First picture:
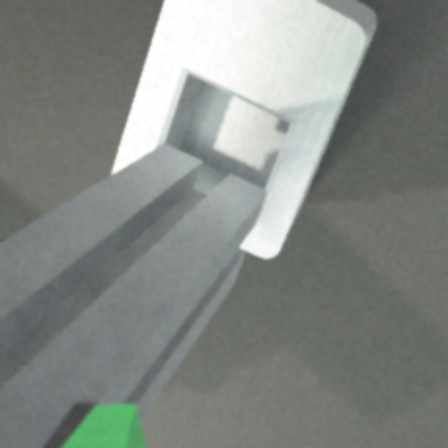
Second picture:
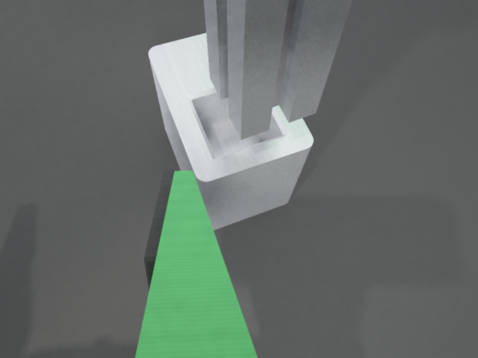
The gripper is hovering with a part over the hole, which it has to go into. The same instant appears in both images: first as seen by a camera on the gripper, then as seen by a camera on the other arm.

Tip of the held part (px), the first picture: [200, 216]
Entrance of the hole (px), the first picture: [220, 149]
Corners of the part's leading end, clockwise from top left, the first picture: [163, 143], [268, 190], [234, 283], [133, 240]
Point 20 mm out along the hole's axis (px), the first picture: [197, 172]
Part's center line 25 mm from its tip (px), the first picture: [160, 255]
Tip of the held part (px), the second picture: [261, 95]
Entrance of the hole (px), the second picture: [236, 114]
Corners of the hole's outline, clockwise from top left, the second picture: [190, 97], [255, 78], [283, 133], [215, 155]
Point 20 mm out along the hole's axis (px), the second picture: [239, 69]
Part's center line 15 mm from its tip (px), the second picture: [266, 51]
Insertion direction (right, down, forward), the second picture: [-0.05, 0.43, 0.90]
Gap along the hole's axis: 18 mm
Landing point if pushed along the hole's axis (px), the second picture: [255, 134]
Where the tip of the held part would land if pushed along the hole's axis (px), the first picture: [220, 191]
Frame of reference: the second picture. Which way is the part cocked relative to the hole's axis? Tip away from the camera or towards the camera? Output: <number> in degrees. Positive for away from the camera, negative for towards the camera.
0
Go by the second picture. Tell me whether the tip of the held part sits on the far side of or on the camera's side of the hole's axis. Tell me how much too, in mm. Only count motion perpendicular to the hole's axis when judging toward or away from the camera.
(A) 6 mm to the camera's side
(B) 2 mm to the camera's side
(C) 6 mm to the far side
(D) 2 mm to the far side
A
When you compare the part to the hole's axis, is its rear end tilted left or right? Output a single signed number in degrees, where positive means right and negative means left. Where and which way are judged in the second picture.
-2
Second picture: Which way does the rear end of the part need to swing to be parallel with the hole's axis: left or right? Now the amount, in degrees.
2° right
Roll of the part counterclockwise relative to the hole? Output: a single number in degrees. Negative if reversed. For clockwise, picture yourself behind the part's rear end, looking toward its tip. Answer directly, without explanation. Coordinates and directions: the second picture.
1
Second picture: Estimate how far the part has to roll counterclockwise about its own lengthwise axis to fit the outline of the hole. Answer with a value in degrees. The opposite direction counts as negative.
-1
